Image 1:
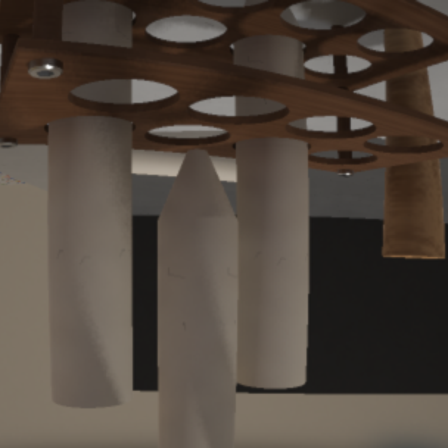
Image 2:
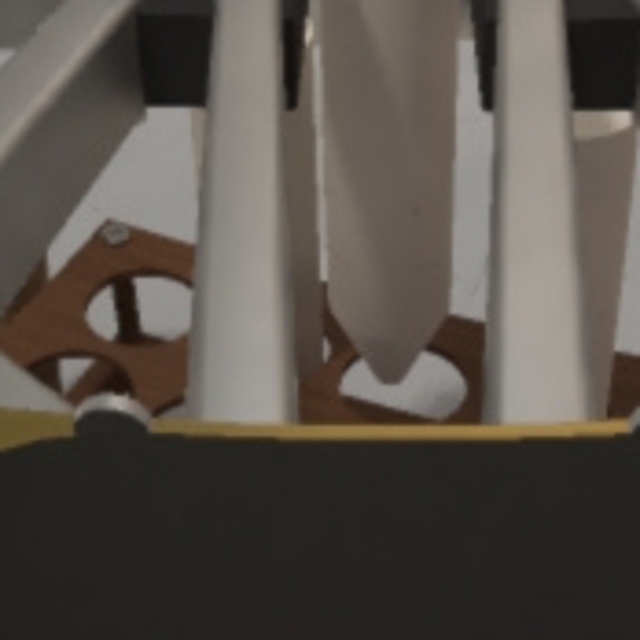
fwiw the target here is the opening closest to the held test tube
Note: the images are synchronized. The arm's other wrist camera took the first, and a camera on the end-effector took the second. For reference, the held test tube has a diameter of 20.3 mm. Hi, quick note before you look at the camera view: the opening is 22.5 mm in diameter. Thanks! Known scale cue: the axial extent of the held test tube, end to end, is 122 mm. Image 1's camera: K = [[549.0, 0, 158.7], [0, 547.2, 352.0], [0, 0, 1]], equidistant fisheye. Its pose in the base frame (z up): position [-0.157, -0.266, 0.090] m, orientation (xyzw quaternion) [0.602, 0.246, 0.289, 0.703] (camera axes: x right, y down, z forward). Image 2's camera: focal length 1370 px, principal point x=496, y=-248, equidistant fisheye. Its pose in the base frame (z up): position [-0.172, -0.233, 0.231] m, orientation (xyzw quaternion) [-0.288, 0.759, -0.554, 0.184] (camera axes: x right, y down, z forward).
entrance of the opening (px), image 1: x=187, y=136
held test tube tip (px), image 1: x=197, y=151
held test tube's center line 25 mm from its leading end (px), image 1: x=197, y=247
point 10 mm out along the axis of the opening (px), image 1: x=187, y=172
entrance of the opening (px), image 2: x=403, y=383
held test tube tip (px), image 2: x=390, y=375
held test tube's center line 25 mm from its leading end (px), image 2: x=389, y=267
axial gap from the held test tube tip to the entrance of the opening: 0.0048 m
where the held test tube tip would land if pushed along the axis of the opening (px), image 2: x=390, y=394
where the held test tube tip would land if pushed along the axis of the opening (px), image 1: x=197, y=133
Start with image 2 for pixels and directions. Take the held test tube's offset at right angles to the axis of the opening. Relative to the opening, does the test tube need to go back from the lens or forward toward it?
Back from the lens, 2.9 mm.
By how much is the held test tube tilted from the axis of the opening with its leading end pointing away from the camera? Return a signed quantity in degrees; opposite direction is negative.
0
